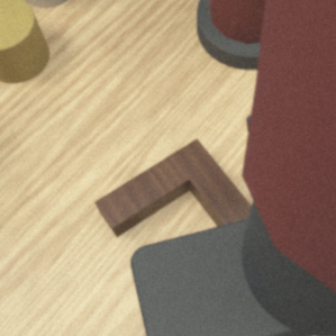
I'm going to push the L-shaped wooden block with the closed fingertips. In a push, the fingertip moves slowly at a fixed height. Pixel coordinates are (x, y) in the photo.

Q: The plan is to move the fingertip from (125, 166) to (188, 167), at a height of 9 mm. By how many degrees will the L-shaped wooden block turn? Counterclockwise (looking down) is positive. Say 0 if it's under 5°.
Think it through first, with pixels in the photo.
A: In the photo, it goes mostly right.
The center of mass is at (191, 200).
The push's line passes above the center of mass.
Pushing right, above the center of mass, turns it clockwise.
Answer: -12
